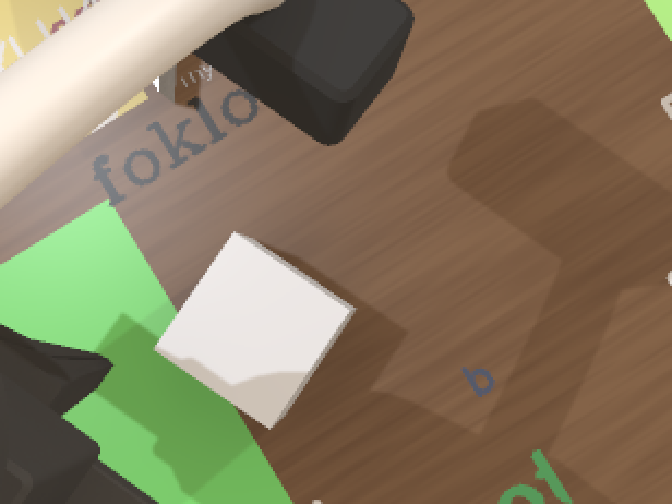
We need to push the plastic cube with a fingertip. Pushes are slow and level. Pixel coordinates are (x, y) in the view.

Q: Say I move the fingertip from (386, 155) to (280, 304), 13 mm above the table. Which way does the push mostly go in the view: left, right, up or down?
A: down

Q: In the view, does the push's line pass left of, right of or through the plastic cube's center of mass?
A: Through it

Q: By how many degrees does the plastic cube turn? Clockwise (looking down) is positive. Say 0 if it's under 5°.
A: 0
